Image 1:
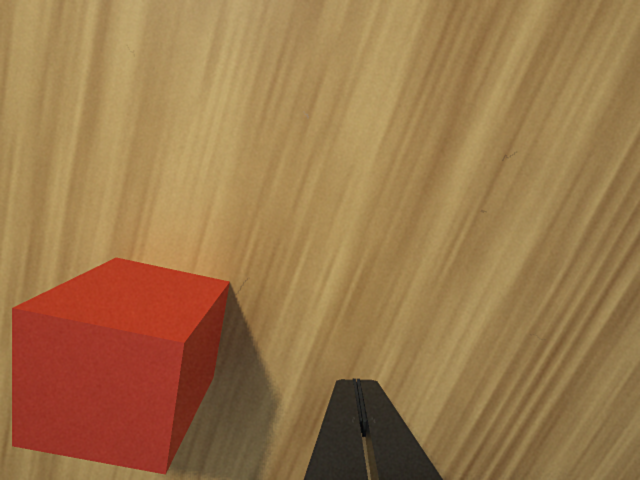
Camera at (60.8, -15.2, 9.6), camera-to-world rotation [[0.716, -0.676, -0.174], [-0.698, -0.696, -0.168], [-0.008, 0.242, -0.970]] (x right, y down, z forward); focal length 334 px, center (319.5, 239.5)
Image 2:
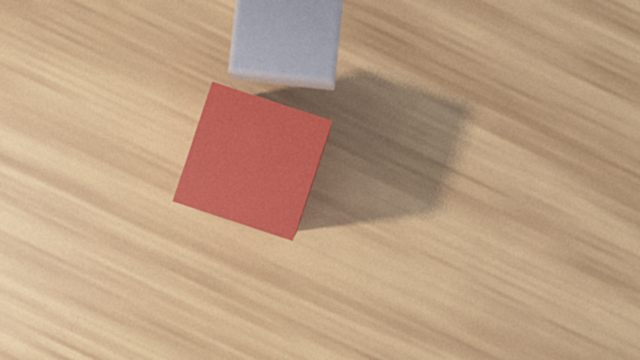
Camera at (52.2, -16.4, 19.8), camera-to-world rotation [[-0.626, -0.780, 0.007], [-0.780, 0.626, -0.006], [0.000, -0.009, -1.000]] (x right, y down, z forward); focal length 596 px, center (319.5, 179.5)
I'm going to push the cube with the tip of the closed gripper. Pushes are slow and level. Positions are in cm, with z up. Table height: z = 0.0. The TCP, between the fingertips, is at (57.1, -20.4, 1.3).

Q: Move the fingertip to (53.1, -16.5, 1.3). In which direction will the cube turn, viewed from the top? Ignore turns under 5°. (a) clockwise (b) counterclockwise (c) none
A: a

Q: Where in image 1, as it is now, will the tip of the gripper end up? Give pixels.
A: (162, 385)

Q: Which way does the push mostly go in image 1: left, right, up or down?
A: left

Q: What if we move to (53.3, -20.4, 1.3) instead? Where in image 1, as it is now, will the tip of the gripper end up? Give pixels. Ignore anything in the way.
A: (263, 460)

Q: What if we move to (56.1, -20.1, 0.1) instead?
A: (323, 375)
